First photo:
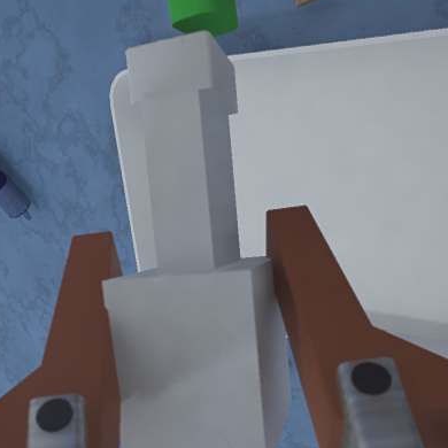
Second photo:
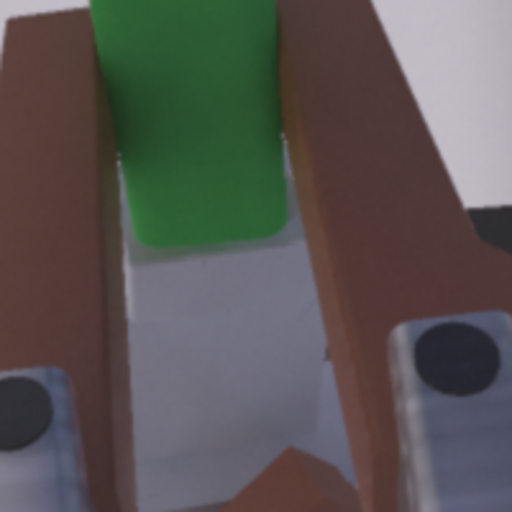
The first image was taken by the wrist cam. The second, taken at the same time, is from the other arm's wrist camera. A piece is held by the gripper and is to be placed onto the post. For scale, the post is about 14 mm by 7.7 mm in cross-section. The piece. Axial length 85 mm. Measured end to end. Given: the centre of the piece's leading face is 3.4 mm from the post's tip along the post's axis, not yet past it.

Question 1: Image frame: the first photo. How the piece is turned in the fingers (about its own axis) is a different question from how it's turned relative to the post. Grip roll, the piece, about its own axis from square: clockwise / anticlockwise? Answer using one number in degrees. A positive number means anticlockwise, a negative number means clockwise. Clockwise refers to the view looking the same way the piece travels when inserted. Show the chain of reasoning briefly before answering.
Across its leading end, its midline runs from (146, 66) to (223, 49)
Square in the fingers, that would run from (143, 62) to (224, 53)
So it's rolled about 16° anticlockwise
=> 16
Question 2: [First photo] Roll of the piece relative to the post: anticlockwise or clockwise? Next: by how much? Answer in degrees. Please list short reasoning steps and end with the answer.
Across its leading end, its midline runs from (146, 66) to (223, 49)
Matched to the post, that would run from (149, 67) to (221, 47)
So it's rolled about 9° clockwise
=> 9 degrees clockwise
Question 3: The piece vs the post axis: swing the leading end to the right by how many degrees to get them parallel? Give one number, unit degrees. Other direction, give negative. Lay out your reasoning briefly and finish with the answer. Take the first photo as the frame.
Leading end at (183, 57)
50 mm back along its center line: (210, 346)
If it were straight, that would be at (225, 339)
The difference has a component of 14.9 px to the left
At about 5.44 px/mm, that's 14.9 / 5.44 = 2.7 mm
Its rear end leans asin(2.7 / 50) = 3° that way, so its leading end points to the right
=> -3
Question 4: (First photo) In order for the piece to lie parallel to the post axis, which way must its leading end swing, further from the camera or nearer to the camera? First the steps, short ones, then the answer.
If it were straight, the piece would be seen about 77° from end-on
It's seen about 72° from end-on
Its rear end leans 77 - 72 = 5° nearer to the camera, so its leading end points further from the camera
=> nearer
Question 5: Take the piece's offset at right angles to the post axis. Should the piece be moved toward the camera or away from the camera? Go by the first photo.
toward the camera
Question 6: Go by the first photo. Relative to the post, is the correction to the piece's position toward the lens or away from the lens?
Toward the lens
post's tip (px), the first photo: (206, 26)
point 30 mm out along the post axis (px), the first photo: (232, 211)
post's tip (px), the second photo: (209, 213)
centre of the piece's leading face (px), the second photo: (219, 199)
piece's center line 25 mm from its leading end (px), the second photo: (216, 358)
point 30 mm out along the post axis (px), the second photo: (234, 408)
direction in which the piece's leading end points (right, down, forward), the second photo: [-0.03, -0.72, -0.70]
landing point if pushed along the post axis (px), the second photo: (216, 173)
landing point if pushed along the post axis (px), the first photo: (180, 36)
